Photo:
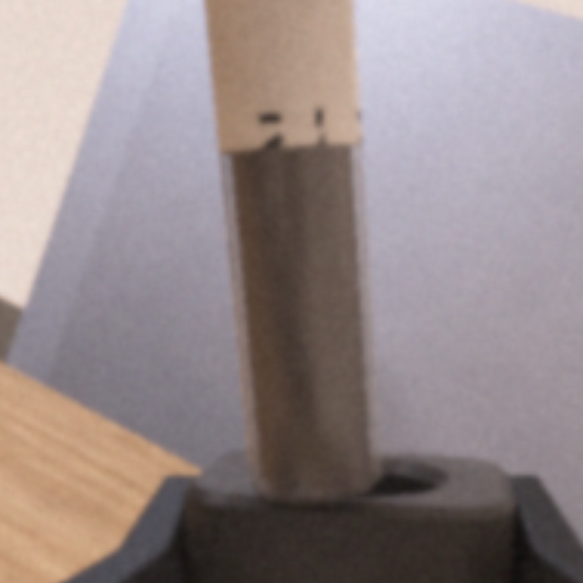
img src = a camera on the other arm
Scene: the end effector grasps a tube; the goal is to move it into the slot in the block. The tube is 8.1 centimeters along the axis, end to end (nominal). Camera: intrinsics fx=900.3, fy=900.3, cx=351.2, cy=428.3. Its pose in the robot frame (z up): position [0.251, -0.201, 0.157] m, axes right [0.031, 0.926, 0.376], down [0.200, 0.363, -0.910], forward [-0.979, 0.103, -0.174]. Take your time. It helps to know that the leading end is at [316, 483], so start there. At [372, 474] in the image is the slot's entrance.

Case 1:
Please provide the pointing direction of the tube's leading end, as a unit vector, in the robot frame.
[-0.07, 0.44, -0.90]

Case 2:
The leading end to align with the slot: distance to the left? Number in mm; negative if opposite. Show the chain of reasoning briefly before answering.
Leading end at [316, 483], slot at [372, 474]
Gap along the axis ≈ 1.3 mm
Pushed straight in, it lands at [316, 494]
Its miss has a component of 54.7 px to the left
Scale that way ≈ 7.7 px/mm
Offset = 54.7 / 7.7 = 7.1 mm
Answer: -7.1

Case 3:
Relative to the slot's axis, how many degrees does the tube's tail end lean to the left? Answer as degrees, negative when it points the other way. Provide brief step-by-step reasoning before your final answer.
Leading end at [316, 483]
50 mm back along its center line: [283, 50]
If it were straight, that would be at [324, 55]
The difference has a component of 40.1 px to the left
At about 9.01 px/mm, that's 40.1 / 9.01 = 4.5 mm
Its tail end leans asin(4.5 / 50) = 5° that way, so its leading end points to the right
Answer: 5

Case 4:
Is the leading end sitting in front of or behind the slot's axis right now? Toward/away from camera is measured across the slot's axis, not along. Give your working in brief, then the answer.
Leading end at [316, 483], slot at [372, 474]
Gap along the axis ≈ 1.3 mm
Pushed straight in, it lands at [316, 494]
Its miss has a component of 20.4 px toward the viewer
Scale that way ≈ 2.0 px/mm
Offset = 20.4 / 2.0 = 10.2 mm
Answer: In front

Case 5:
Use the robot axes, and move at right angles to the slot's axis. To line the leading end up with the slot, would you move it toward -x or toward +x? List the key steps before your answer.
Move to the right ≈ 7.1 mm, along [0.03, 0.94, 0.35]
Move away from the viewer ≈ 10.2 mm, along [-1.00, 0.03, 0.01]
x: 7.1 × 0.03 + 10.2 × -1.0 = -10.0 mm
Answer: -x

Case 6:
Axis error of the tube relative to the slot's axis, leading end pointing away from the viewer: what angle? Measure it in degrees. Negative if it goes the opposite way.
4

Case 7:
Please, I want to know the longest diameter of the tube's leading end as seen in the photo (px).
116

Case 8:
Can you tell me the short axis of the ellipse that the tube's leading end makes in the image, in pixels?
38

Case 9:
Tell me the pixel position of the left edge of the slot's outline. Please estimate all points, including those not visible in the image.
[307, 473]

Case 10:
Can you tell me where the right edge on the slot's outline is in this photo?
[436, 476]

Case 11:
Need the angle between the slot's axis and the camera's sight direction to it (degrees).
76

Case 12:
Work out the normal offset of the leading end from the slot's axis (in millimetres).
12.4
